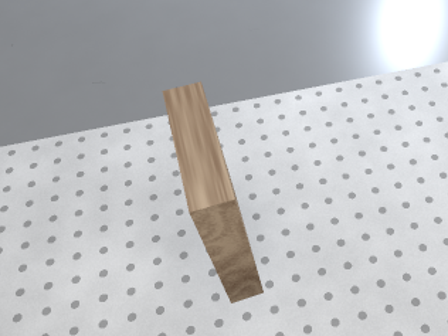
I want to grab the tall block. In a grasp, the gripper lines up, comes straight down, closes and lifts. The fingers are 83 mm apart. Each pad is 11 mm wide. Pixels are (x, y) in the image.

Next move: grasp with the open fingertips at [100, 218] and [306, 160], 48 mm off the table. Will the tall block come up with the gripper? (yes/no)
yes
